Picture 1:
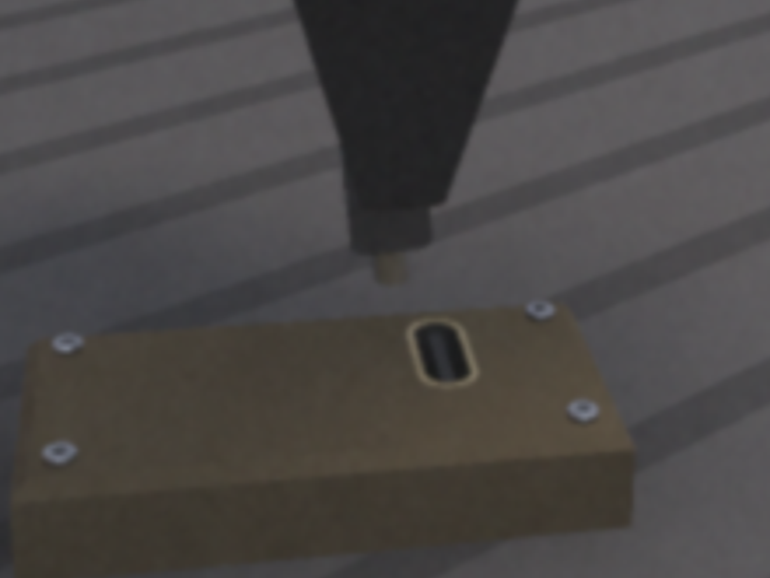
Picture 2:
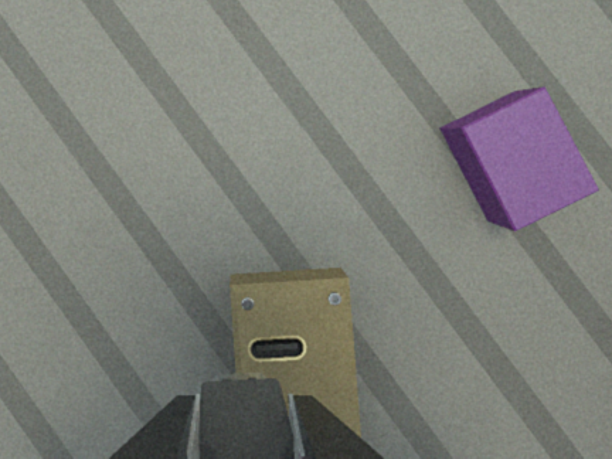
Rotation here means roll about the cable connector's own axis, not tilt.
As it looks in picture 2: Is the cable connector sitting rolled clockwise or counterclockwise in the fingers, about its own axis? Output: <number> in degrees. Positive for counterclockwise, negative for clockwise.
0
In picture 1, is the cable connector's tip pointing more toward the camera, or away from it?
away
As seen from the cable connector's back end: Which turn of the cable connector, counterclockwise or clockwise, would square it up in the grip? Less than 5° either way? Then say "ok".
ok
